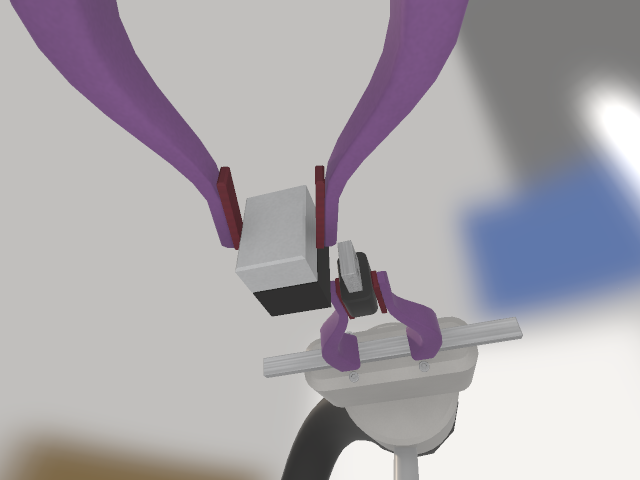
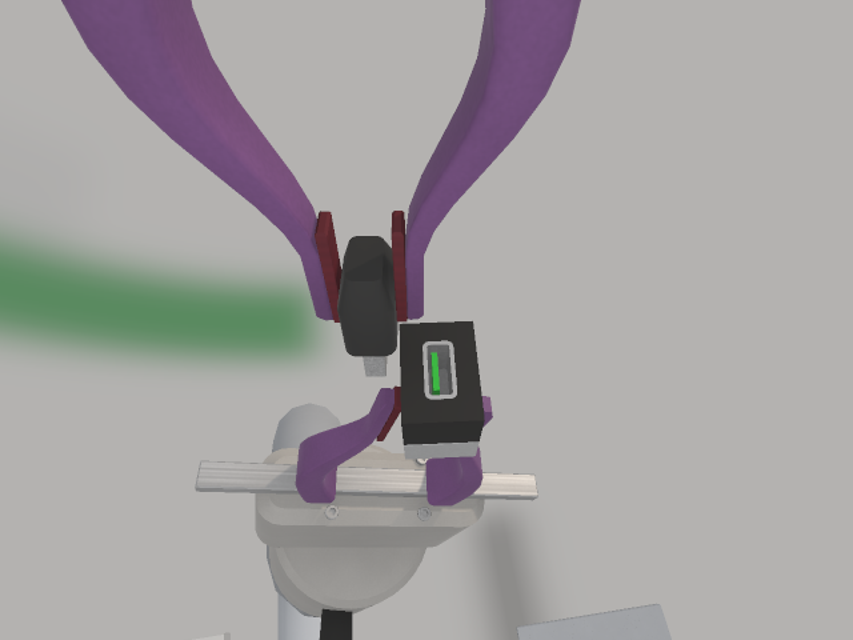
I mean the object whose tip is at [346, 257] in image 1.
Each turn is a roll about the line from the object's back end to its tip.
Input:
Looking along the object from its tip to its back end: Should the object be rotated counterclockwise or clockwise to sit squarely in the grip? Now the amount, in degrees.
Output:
0°
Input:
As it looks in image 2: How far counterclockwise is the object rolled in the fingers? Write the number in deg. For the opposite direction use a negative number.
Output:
0
